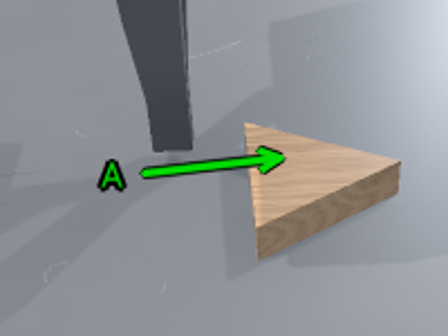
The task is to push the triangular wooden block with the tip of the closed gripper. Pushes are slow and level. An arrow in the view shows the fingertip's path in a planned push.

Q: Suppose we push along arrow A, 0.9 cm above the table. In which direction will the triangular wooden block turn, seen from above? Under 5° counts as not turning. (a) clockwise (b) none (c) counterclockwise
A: a
